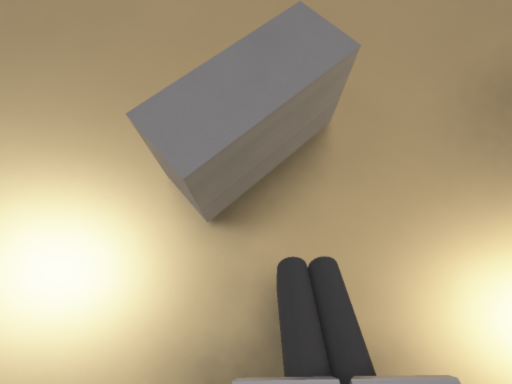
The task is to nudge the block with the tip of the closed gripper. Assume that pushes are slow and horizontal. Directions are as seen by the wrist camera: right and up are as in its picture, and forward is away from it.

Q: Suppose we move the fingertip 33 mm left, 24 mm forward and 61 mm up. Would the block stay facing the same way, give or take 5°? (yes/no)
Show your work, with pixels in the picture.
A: The push goes from (305, 272) to (212, 102).
In the picture, it goes mostly up.
The center of mass is at (250, 118).
The push's line passes left of the center of mass.
Pushing up, left of the center of mass, turns it clockwise.
Answer: no

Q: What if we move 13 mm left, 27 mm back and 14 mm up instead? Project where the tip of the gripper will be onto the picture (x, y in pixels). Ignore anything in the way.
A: (270, 242)

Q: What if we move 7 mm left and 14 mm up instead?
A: (281, 230)
